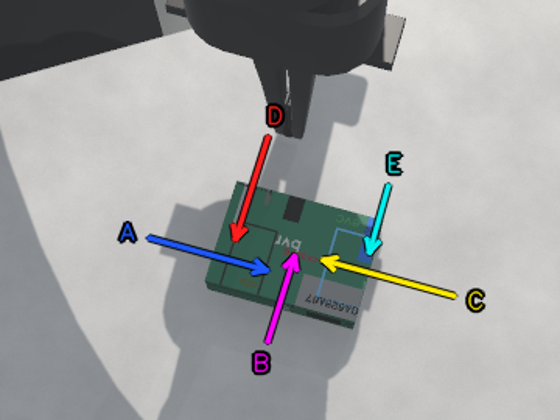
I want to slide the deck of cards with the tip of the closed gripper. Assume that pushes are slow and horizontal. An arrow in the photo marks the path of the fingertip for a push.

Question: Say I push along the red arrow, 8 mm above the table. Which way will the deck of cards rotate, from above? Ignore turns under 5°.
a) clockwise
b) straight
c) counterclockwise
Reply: c
